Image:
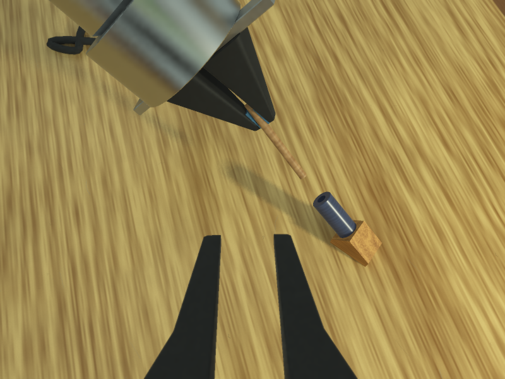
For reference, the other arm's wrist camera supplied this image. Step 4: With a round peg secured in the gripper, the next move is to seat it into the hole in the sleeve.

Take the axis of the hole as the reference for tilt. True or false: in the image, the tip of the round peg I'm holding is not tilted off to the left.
False
